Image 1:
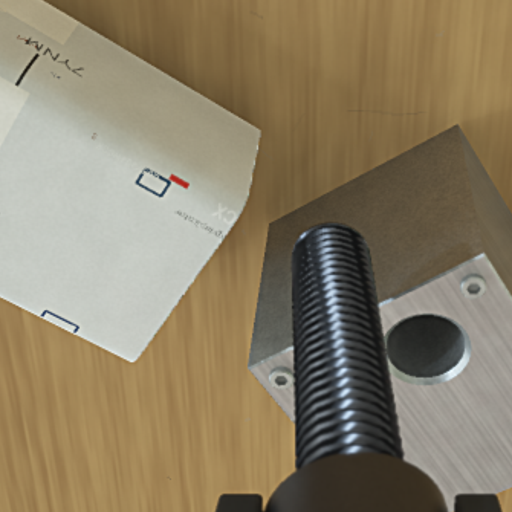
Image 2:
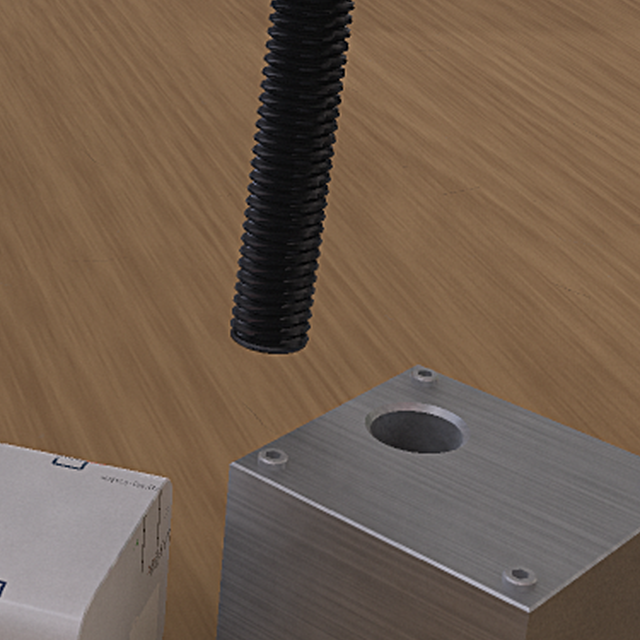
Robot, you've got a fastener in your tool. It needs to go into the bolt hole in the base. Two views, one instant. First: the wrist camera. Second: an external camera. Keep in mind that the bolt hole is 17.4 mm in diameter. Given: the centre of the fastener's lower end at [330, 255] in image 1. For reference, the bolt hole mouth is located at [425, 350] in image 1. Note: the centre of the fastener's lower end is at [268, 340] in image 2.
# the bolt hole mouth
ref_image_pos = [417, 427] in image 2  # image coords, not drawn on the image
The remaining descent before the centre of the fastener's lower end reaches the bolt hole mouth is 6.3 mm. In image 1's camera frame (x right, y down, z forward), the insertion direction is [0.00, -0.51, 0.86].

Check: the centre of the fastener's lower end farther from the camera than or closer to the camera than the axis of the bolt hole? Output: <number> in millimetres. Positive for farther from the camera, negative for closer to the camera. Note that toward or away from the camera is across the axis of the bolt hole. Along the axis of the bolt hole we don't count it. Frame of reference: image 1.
-29.3

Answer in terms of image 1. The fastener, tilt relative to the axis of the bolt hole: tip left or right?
left

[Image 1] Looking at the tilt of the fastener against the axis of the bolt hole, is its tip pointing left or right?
left

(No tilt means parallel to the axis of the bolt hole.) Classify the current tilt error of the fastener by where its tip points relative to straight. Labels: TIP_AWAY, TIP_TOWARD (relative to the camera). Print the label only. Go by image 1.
TIP_AWAY
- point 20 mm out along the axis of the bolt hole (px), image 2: [429, 332]
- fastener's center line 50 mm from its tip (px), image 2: [300, 96]
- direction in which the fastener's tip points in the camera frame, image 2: [-0.08, 0.93, 0.36]
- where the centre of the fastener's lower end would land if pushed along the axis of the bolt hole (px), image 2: [265, 368]
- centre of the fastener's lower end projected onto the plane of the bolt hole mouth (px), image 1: [331, 238]

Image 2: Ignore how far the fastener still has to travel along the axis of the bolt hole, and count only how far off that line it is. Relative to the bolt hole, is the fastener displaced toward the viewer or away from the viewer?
Away from the viewer

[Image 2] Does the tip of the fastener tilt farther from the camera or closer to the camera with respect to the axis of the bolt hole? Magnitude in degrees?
closer, 5 degrees
